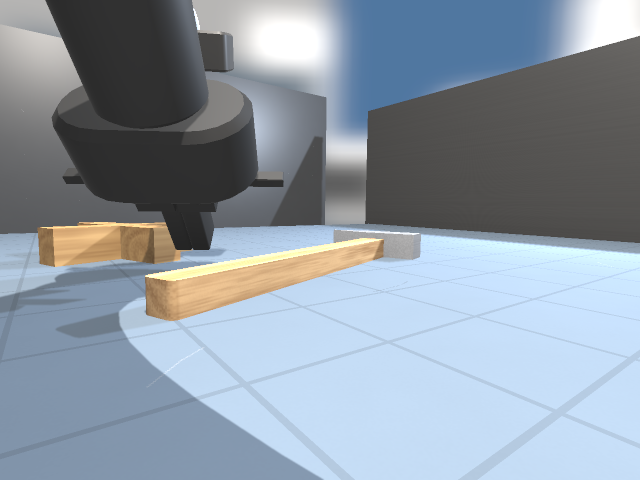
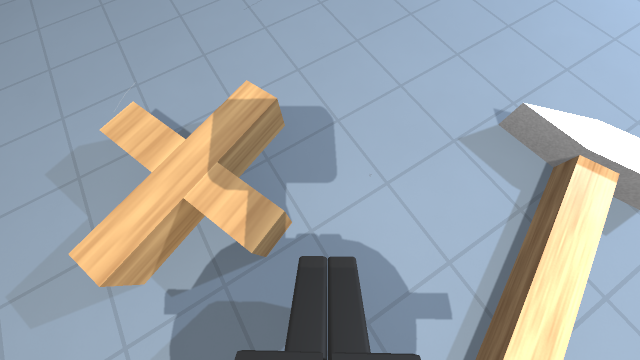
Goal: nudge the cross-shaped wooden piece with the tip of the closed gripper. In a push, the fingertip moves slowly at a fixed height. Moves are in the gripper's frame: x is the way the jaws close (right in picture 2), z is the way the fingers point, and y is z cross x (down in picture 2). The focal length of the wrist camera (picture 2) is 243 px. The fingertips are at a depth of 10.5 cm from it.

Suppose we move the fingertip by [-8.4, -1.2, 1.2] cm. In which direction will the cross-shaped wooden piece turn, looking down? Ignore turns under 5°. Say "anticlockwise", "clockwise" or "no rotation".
clockwise
